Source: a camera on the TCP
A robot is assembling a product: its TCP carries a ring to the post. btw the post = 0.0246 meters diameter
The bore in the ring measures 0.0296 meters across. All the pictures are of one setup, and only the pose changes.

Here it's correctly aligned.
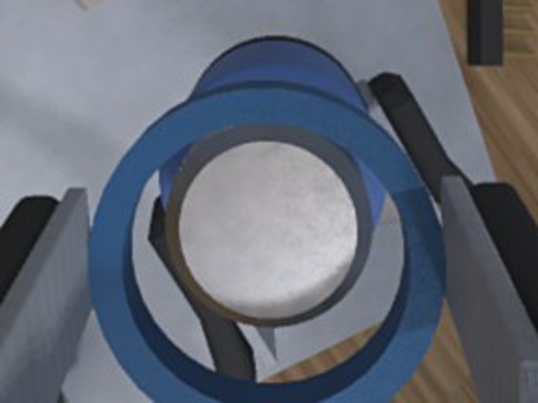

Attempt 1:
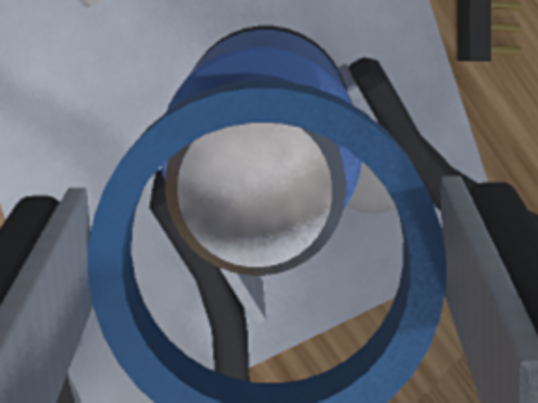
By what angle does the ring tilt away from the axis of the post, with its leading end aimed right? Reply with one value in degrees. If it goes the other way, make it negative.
0
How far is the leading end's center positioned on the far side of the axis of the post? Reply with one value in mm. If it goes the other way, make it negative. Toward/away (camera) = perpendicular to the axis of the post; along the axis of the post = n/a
0
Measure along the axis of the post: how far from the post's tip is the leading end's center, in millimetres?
20 mm

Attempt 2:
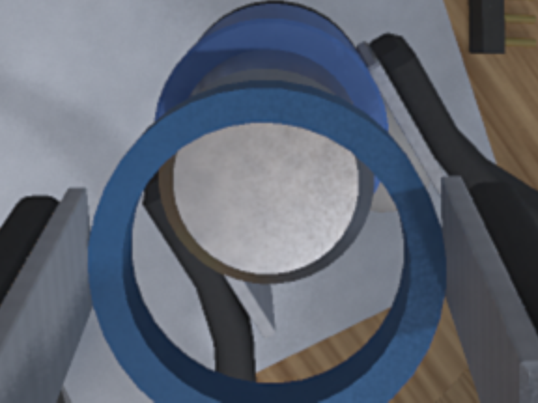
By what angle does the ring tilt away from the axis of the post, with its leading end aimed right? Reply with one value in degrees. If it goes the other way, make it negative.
0
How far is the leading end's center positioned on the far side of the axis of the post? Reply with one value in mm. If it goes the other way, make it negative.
7
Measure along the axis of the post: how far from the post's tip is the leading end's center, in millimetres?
2 mm

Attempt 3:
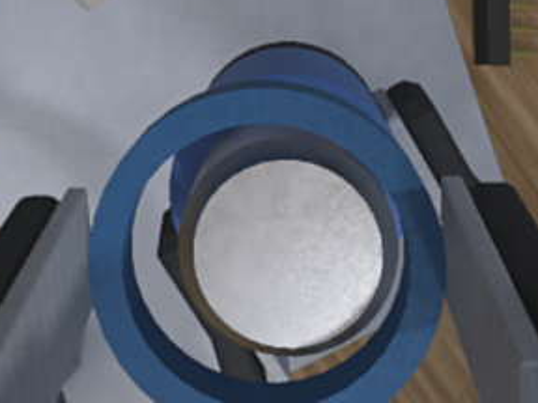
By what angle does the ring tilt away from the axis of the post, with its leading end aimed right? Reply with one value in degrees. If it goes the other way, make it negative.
0
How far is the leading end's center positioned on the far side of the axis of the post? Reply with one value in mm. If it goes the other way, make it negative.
-1
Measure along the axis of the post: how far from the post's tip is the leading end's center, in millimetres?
0 mm

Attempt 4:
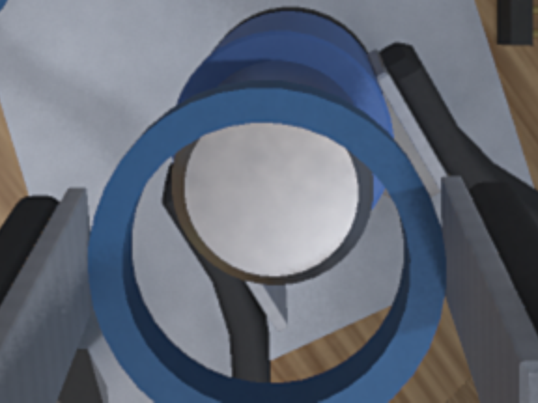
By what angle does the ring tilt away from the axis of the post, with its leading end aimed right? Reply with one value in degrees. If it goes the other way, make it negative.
-2
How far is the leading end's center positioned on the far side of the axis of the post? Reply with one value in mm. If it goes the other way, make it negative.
4
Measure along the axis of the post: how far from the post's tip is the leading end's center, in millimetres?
8 mm

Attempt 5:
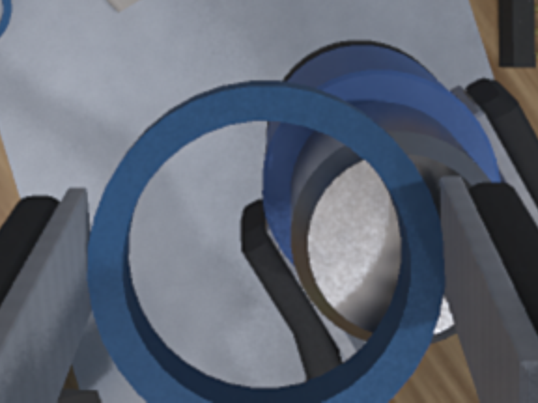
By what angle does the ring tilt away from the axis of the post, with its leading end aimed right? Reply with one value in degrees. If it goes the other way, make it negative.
-4
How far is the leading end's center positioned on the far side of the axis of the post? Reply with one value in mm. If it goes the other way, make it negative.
-2
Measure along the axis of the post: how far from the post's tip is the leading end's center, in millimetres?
2 mm
